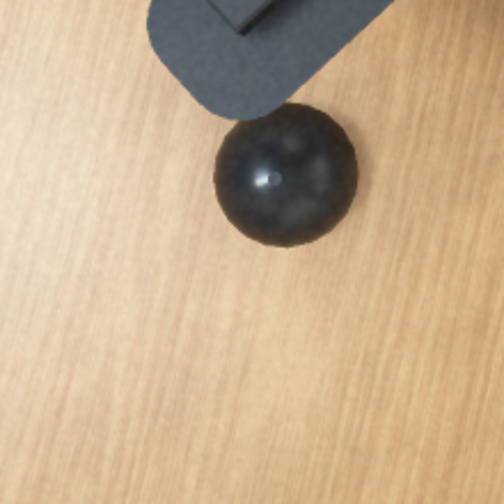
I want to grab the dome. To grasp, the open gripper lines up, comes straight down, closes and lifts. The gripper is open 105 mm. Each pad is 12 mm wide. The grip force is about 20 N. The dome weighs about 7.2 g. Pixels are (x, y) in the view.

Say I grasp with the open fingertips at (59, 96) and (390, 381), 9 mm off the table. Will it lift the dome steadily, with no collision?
No.
